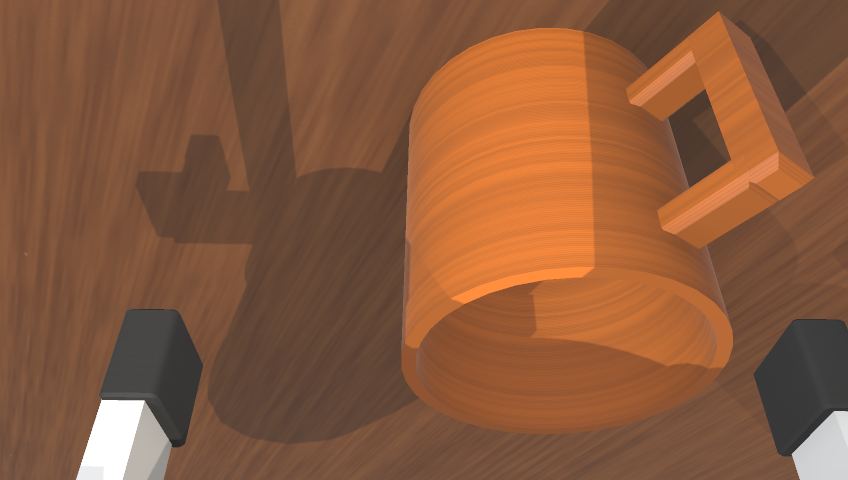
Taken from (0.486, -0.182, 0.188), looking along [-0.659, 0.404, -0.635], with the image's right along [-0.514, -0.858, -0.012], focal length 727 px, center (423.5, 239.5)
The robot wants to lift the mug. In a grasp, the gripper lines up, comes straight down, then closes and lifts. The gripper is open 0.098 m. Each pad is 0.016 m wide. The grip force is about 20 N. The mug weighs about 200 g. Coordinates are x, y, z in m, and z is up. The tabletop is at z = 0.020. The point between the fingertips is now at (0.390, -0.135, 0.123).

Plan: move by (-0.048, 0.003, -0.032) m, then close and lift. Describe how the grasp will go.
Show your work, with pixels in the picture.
Open fingertips: (355, 318) and (759, 324)
Their height above the table: 0.071 m
Way in: clear.
The fingers overlap it by 0.009 m from their tips.
Width at the pads: 0.076 m
Once gripped, the pads press on it head-on.
Weight: about 200 g
Center of mass: (559, 206), 0.001 m horizontally from the middle of where it's gripped
The pads can hold that.
Answer: It's held firmly, and lifts cleanly.

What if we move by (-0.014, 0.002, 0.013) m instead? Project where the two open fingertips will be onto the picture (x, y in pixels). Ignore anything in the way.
(230, 444) and (798, 453)

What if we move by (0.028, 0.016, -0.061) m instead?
(101, 41) and (576, 48)
